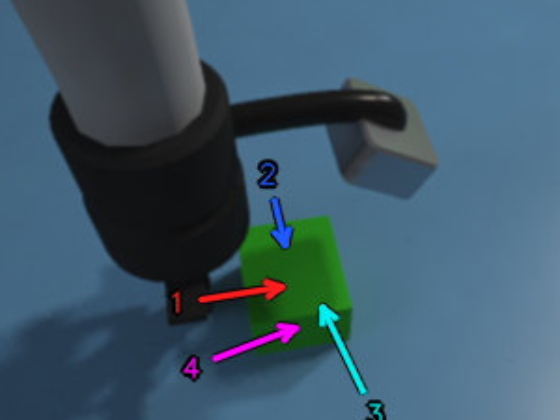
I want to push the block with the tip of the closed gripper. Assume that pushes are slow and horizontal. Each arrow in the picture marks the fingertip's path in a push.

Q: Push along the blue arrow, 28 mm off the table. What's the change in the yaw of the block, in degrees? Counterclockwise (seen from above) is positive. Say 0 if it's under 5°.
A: 0
